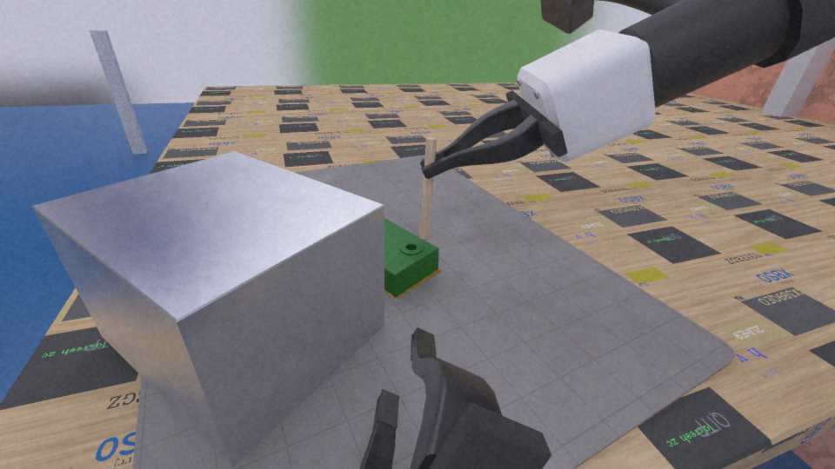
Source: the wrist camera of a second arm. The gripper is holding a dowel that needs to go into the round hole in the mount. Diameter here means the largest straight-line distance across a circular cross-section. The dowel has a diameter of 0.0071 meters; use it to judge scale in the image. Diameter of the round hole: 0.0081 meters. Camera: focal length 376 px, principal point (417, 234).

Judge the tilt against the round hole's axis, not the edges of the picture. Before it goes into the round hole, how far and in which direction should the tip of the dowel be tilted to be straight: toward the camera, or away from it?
12° away from the camera

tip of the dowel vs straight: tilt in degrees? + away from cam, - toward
-12°

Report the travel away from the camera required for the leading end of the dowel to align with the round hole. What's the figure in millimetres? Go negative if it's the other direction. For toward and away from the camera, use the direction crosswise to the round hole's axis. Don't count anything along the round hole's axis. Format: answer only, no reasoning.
-5

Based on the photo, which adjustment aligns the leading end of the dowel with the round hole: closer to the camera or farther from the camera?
closer

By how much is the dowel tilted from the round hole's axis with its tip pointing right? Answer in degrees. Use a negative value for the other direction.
-4
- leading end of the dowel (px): (423, 238)
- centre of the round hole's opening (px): (411, 246)
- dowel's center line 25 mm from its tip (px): (426, 206)
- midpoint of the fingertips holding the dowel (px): (422, 170)
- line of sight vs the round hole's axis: 54°
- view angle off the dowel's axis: 68°
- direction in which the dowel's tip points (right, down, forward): [-0.06, 0.93, 0.37]
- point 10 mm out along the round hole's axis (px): (411, 235)
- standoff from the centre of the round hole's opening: 4 mm
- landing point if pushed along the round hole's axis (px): (423, 242)
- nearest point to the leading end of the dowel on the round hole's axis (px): (411, 242)
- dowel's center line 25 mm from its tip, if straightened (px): (424, 209)
